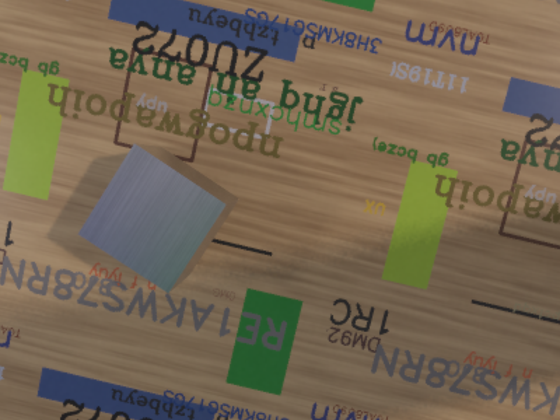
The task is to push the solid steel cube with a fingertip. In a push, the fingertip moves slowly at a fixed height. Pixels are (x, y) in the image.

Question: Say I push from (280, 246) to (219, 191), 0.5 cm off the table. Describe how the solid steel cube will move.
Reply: It slides, and turns counterclockwise by about 35° (seen from above).
